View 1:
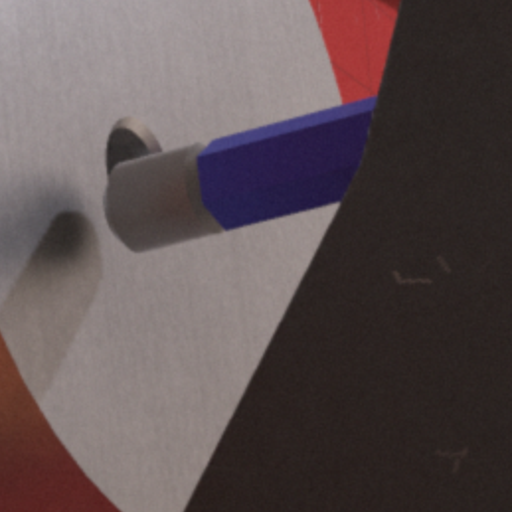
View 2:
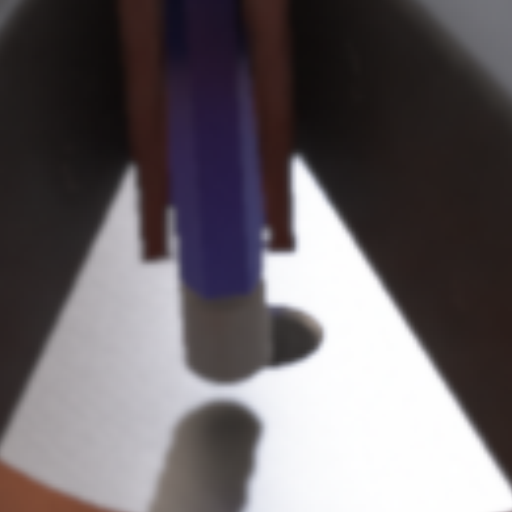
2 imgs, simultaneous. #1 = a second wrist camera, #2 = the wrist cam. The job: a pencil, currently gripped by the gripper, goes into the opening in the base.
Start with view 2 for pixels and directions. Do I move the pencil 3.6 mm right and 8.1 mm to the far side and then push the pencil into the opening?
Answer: Yes. It's already straight, so go ahead.
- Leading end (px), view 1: (122, 210)
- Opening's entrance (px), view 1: (140, 177)
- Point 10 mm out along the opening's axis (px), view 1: (240, 150)
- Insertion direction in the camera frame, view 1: [-0.92, 0.27, 0.28]
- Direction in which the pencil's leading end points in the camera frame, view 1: [-0.92, 0.27, 0.28]
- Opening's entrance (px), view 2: (267, 335)
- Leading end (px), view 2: (227, 367)
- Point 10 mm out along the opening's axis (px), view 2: (261, 239)
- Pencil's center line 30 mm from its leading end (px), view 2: (208, 55)
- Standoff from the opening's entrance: 2.4 mm
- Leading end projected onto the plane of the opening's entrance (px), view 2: (229, 390)
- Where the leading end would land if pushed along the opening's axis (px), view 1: (97, 216)
